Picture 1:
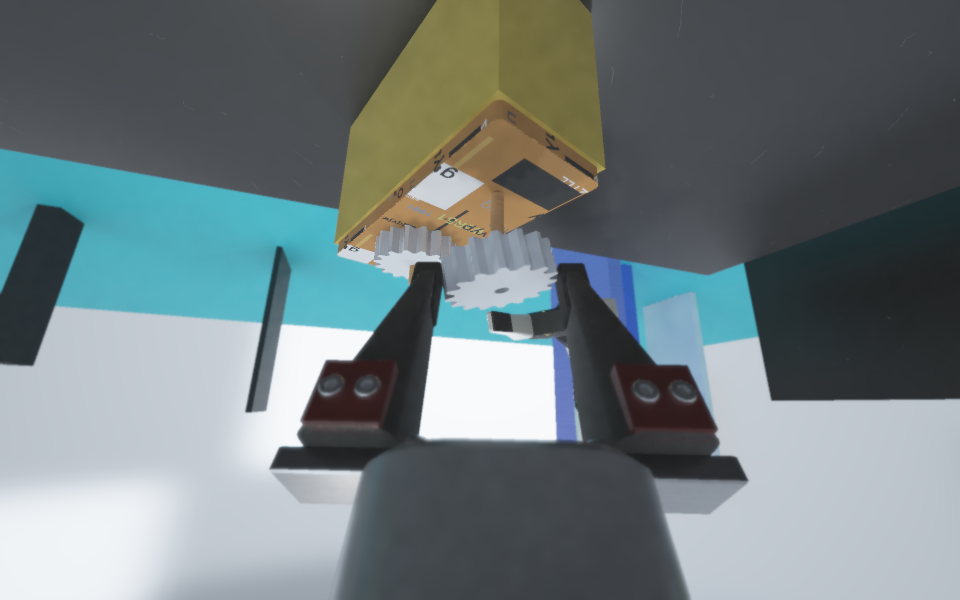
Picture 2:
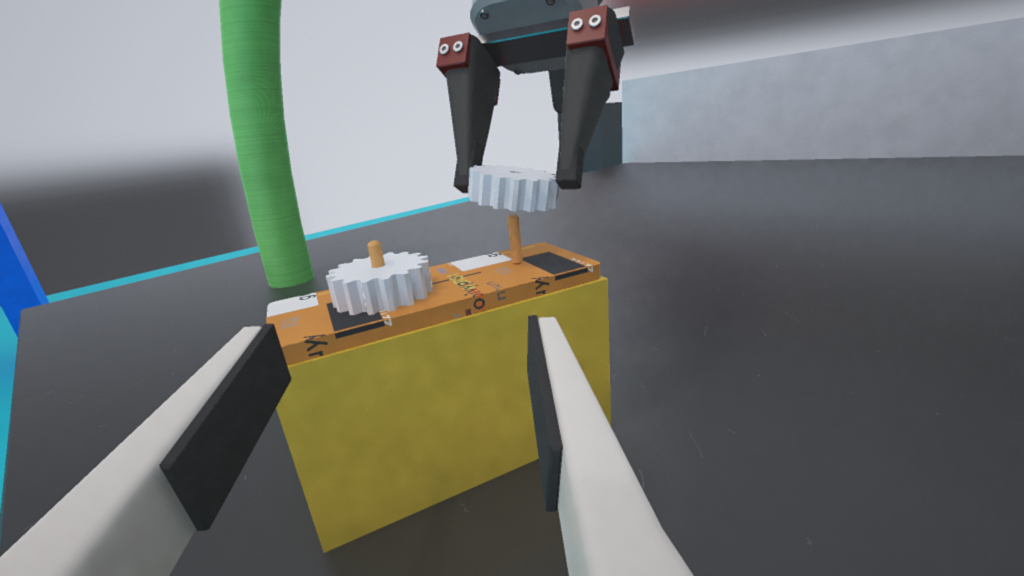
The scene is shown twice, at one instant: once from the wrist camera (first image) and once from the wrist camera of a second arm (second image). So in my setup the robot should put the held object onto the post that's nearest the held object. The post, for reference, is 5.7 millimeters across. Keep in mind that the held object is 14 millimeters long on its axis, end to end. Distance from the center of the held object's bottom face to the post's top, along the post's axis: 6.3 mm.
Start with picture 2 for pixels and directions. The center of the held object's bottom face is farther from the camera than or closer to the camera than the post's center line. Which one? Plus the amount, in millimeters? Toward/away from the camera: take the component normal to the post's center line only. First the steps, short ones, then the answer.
Picture 2: leading end at [512, 201], post at [512, 214]
Picture 1: leading end at [495, 257], post at [497, 246]
Let g be the gap along the axis, d the offset away from picture 2's camera, and s the offset to the right in picture 2
s ≈ 0.6 mm
In picture 2 it looks 6.8 mm out along the axis: 0.98 g + 0.19 d = 6.8
In picture 1 it looks 4.3 mm out along the axis: 0.91 g - 0.39 d - 0.16 s = 4.3
Solving: g = 6.3 mm, d = 3.4 mm
Answer: farther, 3.4 mm

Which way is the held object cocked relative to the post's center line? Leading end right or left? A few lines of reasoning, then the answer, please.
Leading end at [512, 201]
10 mm back along its center line: [514, 180]
If it were straight, that would be at [510, 180]
The difference has a component of 3.9 px right
At about 2.04 px/mm, that's 3.9 / 2.04 = 1.9 mm
Its back end leans asin(1.9 / 10) = 11° that way, so its leading end points left
Answer: left

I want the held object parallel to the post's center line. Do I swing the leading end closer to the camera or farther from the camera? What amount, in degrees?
closer, 3°
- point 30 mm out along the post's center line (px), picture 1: [496, 317]
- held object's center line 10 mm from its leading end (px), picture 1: [499, 280]
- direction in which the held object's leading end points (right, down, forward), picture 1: [-0.17, -0.93, 0.31]
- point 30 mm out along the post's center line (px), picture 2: [506, 152]
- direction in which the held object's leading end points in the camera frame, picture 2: [-0.10, 0.92, 0.39]
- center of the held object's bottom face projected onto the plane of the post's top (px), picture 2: [513, 213]
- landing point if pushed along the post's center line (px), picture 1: [495, 243]

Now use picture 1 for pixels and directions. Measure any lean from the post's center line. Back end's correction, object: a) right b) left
b

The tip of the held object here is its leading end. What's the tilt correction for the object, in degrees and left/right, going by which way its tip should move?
11° right
